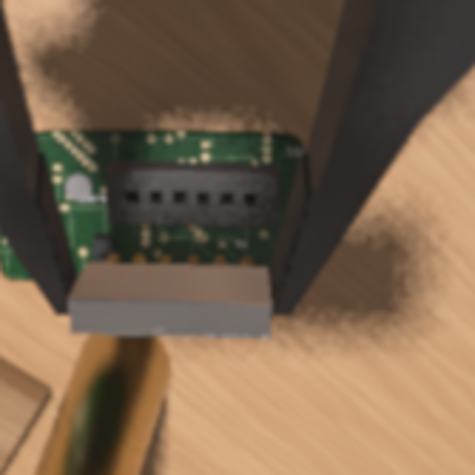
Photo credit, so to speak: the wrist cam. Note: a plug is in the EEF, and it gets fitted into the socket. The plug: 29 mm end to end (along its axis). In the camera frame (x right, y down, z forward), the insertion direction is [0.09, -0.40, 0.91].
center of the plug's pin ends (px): (180,259)
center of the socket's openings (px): (191,198)
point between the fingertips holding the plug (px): (173,301)
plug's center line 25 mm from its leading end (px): (170,310)
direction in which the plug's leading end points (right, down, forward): [0.07, -0.43, 0.90]

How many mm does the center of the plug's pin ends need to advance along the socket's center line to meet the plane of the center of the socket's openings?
Hard to tell when looking along the axis: roughly 21 to 39 mm. A side view would settle it.
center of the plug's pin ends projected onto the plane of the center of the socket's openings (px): (189,227)
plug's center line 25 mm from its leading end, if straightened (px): (167,304)

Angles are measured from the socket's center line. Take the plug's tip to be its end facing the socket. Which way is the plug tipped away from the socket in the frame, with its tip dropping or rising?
rising

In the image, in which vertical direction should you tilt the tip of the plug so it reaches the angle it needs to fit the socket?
Down

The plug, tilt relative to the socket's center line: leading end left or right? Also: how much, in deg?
left, 1 deg

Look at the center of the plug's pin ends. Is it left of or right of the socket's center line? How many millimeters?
left, 0.4 mm

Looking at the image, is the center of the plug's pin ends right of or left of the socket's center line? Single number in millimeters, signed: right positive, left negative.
-0.4

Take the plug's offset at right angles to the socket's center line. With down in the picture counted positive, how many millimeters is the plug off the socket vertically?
6.5 mm

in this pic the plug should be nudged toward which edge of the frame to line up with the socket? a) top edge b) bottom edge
a
